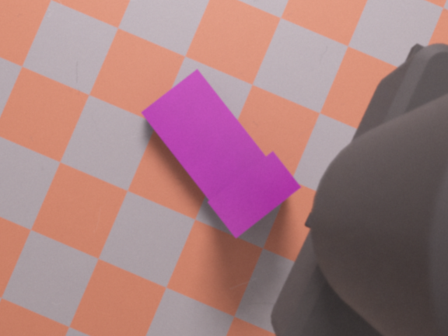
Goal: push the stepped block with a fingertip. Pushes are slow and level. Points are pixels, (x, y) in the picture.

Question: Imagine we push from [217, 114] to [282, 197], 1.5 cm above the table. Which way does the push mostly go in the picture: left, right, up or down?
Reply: down

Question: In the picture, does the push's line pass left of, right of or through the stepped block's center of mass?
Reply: Right of it

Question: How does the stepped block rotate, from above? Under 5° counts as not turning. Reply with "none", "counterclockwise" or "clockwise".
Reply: clockwise
